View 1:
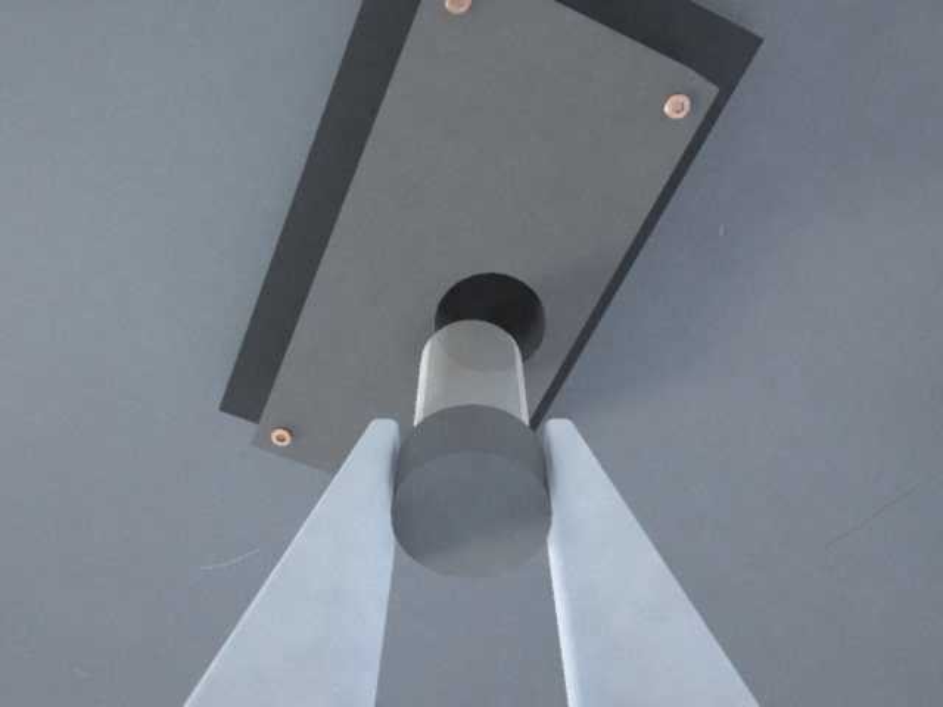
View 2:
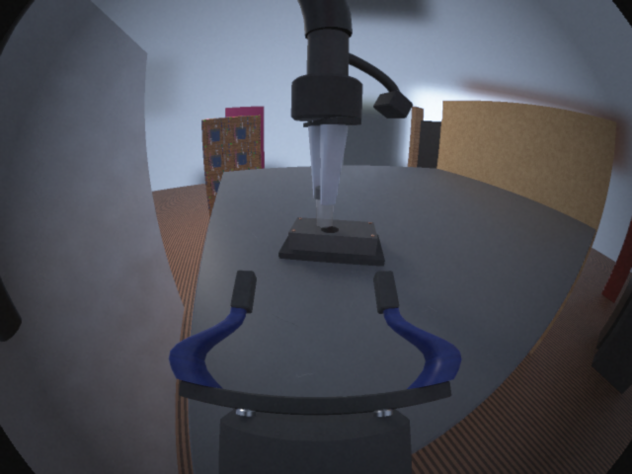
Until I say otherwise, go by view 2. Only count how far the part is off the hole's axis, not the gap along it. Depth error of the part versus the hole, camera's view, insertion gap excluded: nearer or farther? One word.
farther

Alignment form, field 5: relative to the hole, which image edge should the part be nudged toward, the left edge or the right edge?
Right edge

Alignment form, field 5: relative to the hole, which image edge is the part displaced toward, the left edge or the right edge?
Left edge
